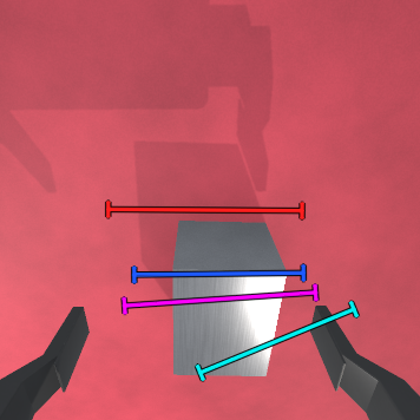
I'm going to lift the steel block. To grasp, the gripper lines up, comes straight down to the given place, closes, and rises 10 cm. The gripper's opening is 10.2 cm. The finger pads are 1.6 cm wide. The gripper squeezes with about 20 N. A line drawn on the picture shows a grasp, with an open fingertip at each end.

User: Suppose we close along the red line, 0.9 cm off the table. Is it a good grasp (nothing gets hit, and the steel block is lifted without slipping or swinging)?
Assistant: No
